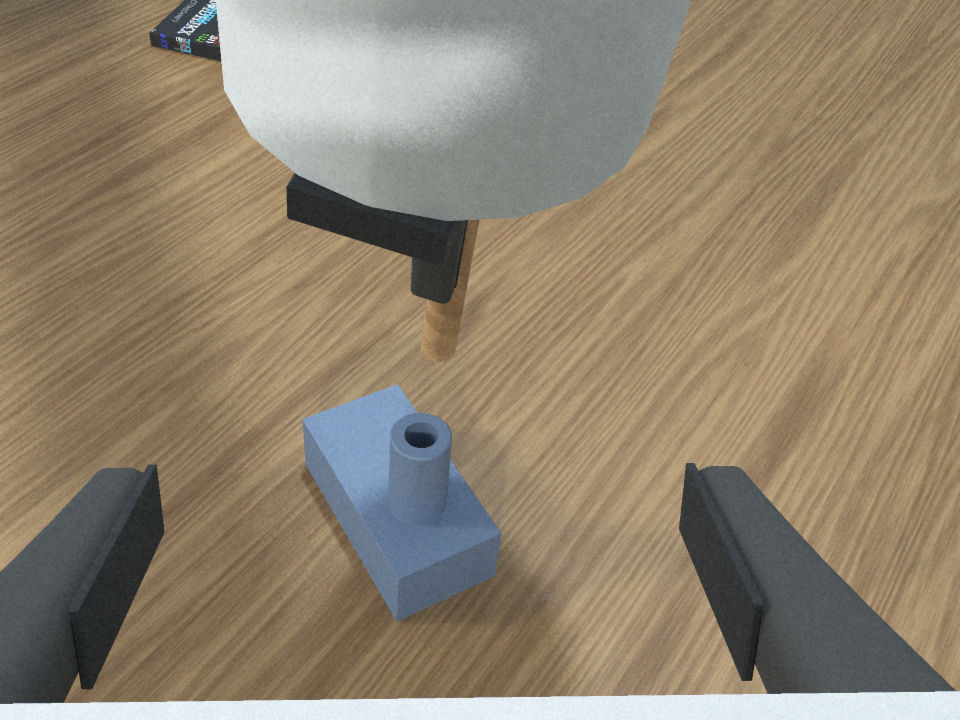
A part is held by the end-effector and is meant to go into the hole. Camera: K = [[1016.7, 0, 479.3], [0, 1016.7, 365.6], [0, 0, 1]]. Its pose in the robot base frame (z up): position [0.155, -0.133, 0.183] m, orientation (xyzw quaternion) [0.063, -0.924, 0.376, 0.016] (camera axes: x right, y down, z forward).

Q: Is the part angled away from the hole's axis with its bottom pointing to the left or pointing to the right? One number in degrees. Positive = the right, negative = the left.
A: -3
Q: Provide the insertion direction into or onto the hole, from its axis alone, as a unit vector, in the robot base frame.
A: [0.00, 0.00, -1.00]
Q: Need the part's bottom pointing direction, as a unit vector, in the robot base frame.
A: [0.07, -0.13, -0.99]
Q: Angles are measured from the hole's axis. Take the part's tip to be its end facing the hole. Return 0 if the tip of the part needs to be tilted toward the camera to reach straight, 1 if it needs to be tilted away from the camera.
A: 0
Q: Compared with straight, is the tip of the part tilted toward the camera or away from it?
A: The tip is tilted 8° away from the camera.
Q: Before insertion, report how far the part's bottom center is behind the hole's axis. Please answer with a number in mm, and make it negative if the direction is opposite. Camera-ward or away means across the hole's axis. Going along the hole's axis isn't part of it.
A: +2
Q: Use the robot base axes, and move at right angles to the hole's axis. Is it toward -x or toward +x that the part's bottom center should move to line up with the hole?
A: +x
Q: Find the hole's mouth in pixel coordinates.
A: (421, 435)
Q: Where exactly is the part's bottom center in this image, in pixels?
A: (438, 348)
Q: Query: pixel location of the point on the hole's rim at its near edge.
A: (420, 448)
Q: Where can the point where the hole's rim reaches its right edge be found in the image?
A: (438, 436)
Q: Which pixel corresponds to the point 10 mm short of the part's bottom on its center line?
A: (443, 317)
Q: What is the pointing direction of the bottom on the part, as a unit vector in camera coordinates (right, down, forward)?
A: [-0.13, 0.58, 0.80]
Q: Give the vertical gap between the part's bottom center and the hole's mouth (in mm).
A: 25
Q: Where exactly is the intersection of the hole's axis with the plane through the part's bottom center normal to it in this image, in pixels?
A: (425, 356)
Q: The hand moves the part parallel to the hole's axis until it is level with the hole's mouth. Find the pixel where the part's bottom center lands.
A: (432, 427)
